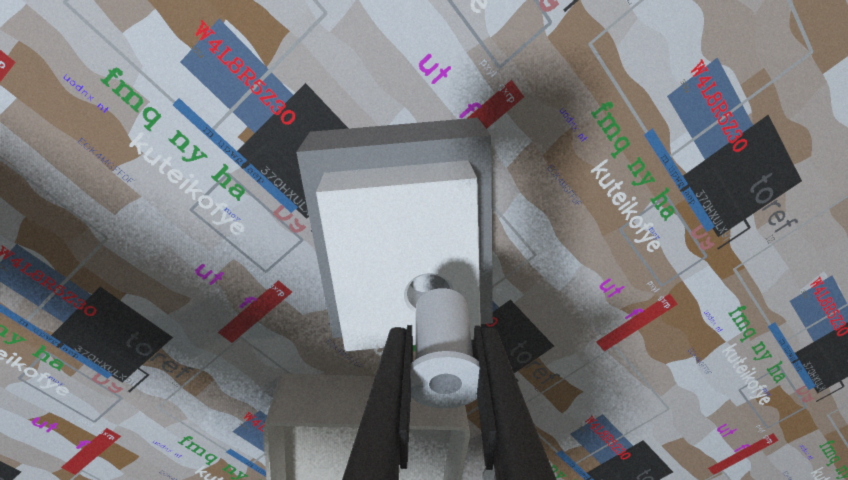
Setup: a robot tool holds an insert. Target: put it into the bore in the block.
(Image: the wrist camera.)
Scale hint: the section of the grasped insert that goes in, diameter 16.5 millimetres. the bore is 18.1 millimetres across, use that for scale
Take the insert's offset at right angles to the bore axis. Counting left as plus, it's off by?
-4 mm

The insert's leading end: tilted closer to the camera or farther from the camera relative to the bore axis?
Closer

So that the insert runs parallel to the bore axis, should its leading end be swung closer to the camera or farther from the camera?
Farther

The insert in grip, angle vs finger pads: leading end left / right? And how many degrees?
1 degree left

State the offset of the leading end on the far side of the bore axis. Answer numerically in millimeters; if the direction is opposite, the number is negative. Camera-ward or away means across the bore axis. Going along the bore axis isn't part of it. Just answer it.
-19
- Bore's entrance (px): (429, 295)
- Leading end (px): (441, 307)
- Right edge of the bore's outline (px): (451, 292)
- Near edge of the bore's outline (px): (426, 276)
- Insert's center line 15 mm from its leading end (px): (443, 343)
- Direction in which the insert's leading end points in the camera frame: [-0.01, -0.60, 0.80]
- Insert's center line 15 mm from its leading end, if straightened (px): (446, 336)
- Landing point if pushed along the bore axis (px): (432, 253)
